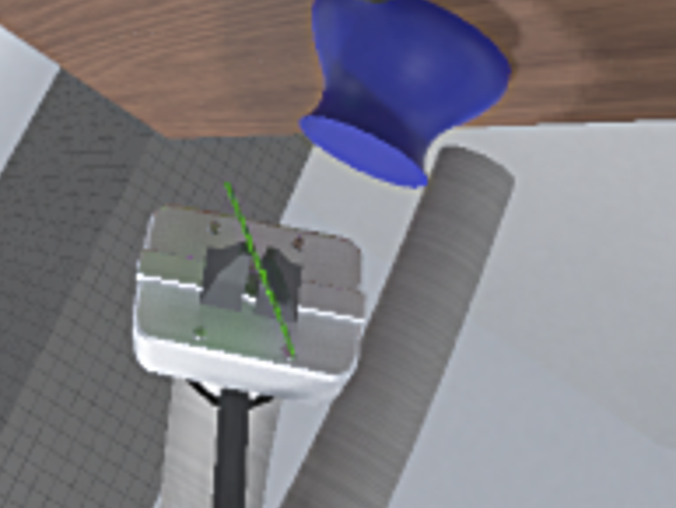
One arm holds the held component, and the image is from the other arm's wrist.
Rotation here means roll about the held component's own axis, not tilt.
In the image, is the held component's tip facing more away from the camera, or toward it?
toward
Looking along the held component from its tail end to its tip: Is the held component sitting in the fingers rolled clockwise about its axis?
yes
